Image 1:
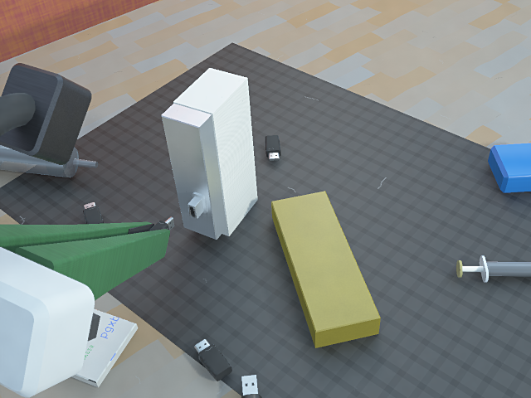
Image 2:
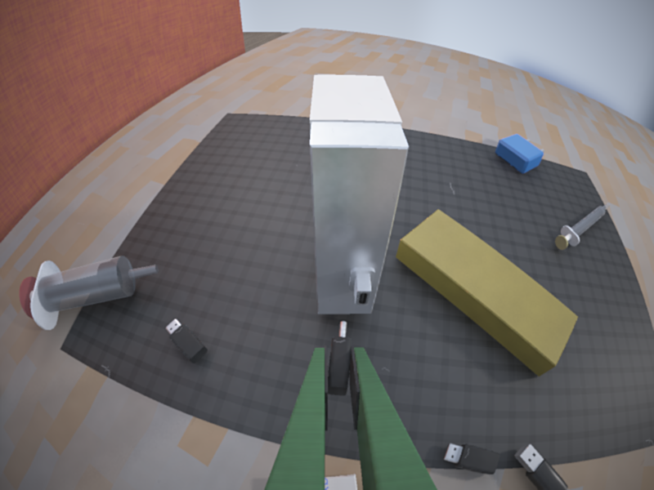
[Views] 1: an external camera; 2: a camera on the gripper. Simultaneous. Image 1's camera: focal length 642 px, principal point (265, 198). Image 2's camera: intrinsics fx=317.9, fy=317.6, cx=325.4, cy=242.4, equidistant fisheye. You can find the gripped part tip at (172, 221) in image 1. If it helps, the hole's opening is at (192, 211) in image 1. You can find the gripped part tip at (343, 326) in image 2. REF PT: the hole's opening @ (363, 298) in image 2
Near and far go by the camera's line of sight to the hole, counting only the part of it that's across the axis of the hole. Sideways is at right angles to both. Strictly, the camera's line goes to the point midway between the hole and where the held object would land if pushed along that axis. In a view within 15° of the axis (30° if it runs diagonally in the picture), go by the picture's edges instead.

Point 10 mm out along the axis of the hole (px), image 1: (183, 222)
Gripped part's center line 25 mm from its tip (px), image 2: (337, 389)
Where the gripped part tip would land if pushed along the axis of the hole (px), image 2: (342, 301)
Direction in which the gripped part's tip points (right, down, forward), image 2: [0.11, -0.73, 0.67]
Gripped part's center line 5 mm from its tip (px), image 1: (167, 226)

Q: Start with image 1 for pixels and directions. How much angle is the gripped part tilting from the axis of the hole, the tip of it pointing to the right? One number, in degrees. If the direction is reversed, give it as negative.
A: 6

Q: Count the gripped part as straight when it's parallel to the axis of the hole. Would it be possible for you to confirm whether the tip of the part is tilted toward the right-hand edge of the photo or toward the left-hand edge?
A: It is tilted toward the right-hand edge.
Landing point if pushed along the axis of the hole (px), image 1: (182, 210)
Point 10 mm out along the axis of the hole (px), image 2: (364, 321)

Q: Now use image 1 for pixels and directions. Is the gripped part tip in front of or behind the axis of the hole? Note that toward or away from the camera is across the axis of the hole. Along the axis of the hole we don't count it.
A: Behind

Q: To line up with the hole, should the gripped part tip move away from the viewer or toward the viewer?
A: Toward

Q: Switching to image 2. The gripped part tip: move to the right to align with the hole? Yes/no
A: Yes

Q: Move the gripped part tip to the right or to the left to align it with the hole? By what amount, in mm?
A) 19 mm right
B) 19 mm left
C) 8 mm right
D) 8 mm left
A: C
